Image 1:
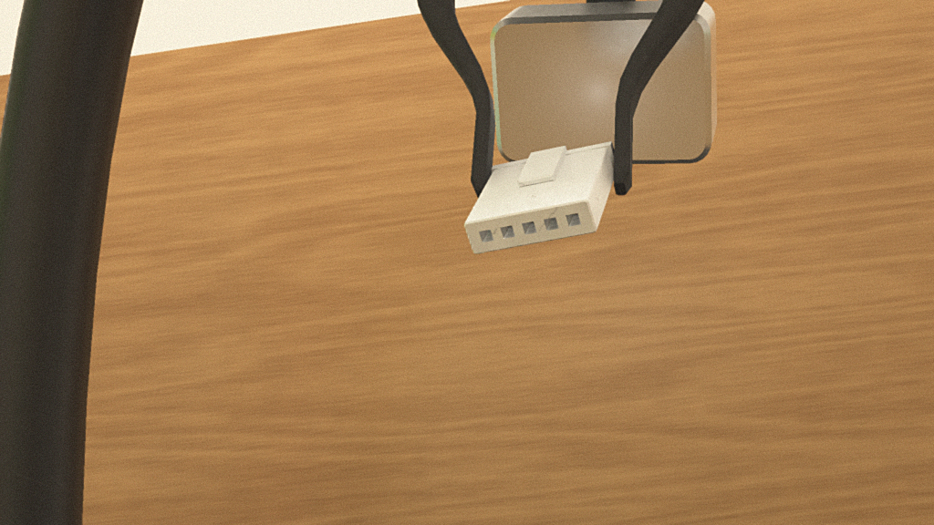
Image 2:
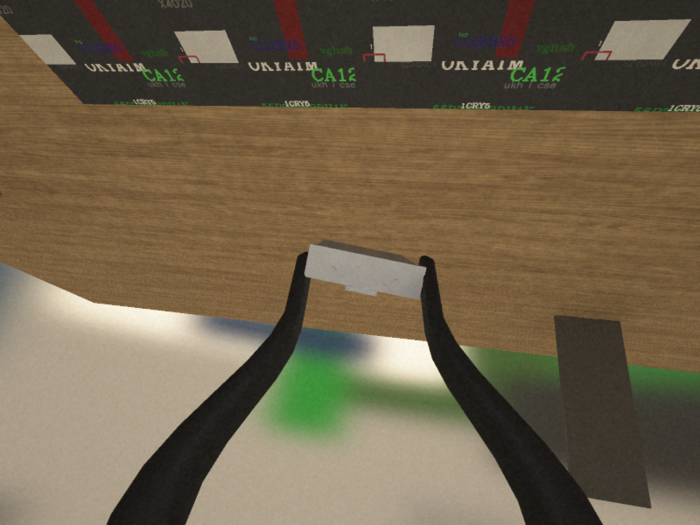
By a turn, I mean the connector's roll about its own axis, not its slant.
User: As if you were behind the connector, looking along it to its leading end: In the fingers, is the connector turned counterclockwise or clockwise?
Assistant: clockwise
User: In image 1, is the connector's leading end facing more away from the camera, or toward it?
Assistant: toward
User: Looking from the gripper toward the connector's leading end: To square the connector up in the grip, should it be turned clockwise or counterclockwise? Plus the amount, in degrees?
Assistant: 10° counterclockwise
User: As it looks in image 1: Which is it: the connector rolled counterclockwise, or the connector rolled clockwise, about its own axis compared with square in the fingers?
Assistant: counterclockwise
